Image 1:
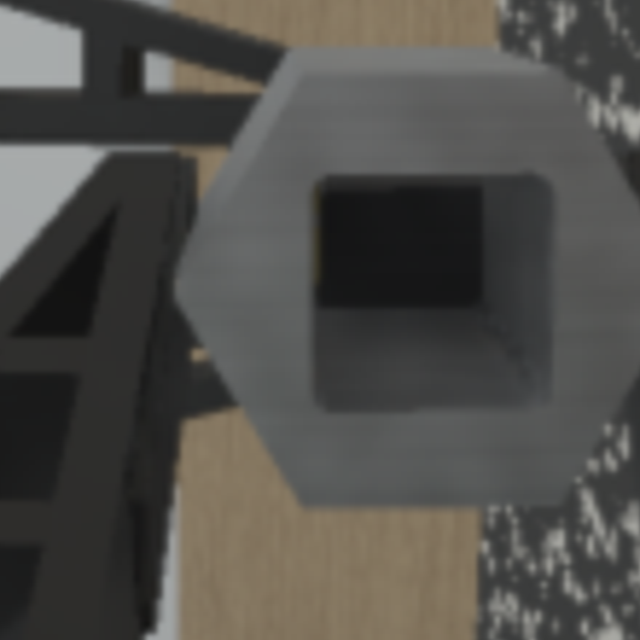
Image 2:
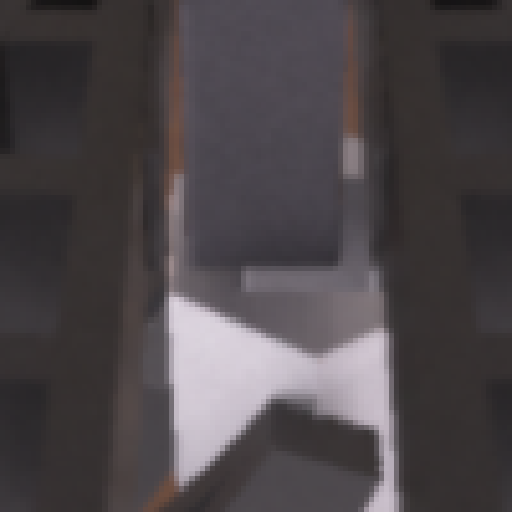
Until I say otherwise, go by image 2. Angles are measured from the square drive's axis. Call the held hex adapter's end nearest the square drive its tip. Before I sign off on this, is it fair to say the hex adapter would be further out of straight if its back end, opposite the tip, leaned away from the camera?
Yes
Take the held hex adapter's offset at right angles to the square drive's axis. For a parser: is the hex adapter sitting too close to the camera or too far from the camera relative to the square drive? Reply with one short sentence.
It is too close to the camera.
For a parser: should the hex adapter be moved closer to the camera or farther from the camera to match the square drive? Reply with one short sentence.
It should be moved farther from the camera.
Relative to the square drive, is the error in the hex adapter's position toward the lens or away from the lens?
Toward the lens
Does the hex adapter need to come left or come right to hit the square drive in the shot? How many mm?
Left, 4.3 mm
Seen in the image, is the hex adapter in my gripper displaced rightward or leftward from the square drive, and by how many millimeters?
Rightward, 4.3 mm
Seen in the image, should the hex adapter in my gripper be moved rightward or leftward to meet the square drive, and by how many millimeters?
Leftward, 4.3 mm
